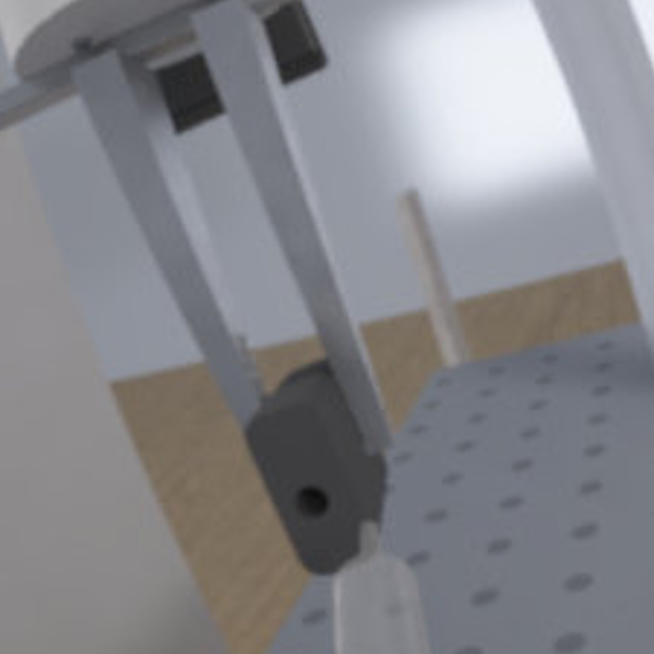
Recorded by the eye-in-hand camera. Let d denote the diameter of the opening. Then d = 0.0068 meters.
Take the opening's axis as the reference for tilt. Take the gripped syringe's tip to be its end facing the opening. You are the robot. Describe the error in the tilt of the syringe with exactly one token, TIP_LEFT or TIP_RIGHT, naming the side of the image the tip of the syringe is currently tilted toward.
TIP_LEFT

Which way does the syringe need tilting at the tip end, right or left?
Right

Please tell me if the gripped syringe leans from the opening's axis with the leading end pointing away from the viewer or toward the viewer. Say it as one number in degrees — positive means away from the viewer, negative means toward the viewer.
-8

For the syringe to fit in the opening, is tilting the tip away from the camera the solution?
Yes

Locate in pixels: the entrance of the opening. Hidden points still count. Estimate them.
(311, 502)

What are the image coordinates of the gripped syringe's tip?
(369, 527)

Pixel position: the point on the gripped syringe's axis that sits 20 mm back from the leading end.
(375, 585)

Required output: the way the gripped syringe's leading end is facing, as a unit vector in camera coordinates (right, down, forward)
[-0.12, -0.17, 0.98]

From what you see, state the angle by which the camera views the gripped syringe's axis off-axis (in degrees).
29

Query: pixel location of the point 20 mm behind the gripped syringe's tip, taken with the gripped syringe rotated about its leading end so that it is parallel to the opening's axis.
(362, 568)

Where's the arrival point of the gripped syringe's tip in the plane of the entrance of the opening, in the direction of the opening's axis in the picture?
(371, 511)

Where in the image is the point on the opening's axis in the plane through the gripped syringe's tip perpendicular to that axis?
(305, 517)

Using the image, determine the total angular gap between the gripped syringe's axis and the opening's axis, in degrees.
11
